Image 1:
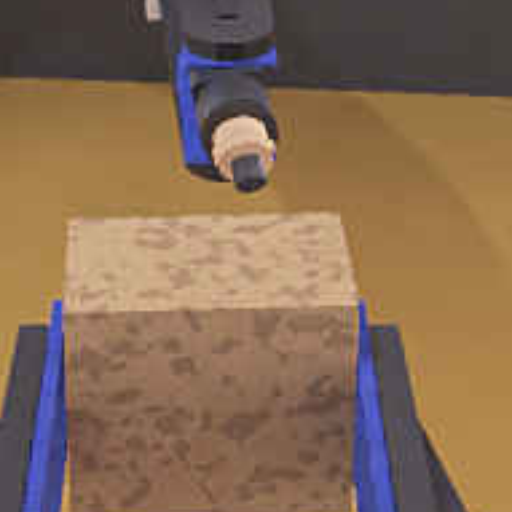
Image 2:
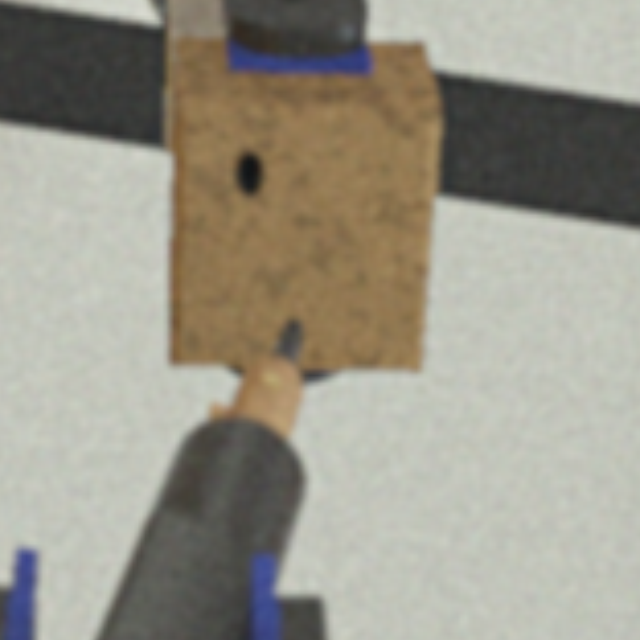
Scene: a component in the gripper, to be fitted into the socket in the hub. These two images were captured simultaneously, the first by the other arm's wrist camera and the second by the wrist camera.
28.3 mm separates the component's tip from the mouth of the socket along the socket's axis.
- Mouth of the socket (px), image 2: (249,173)
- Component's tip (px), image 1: (251,184)
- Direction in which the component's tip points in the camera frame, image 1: [0.05, 0.10, -0.99]

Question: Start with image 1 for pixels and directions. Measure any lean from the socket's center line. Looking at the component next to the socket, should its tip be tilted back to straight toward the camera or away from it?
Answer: Its tip should be tilted back away from the camera.

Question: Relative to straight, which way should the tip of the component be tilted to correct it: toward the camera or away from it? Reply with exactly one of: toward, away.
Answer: away
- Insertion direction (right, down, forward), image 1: [0.04, 0.33, -0.94]
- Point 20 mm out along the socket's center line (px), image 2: (258,283)

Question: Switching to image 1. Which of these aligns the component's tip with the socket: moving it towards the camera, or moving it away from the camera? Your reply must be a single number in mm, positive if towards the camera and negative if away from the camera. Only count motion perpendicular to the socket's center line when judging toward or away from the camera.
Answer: -2.3

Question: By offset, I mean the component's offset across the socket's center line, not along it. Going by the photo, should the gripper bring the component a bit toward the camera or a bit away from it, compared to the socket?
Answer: A bit away from the camera, 2.3 mm.
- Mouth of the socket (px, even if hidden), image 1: (272,351)
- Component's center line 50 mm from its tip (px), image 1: (225,78)
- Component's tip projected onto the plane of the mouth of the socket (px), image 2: (274,176)
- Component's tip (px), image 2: (291,337)
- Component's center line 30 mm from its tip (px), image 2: (209,558)

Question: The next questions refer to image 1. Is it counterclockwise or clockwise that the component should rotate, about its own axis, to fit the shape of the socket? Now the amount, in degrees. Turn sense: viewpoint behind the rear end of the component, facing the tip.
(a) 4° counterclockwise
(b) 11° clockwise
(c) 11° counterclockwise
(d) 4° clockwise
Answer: c
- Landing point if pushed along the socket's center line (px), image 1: (270,333)
